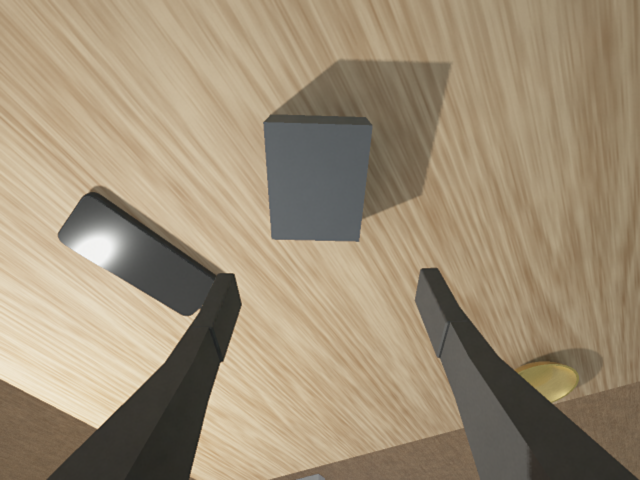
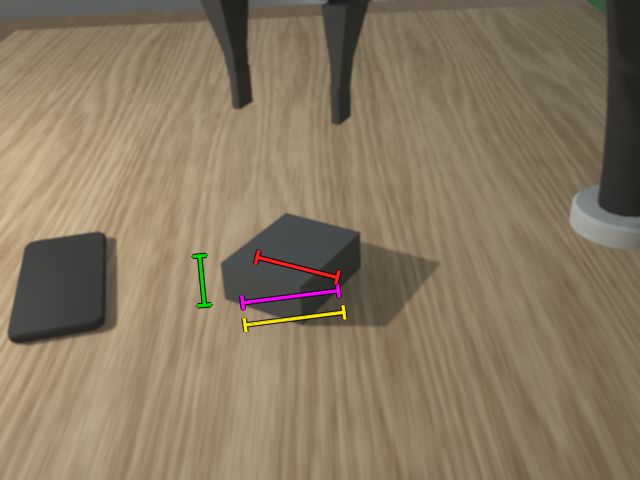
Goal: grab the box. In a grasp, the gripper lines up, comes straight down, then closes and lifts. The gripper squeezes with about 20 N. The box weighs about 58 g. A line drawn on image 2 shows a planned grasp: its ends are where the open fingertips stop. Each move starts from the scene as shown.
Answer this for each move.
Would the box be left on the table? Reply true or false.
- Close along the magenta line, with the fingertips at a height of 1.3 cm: true
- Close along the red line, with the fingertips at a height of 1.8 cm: true
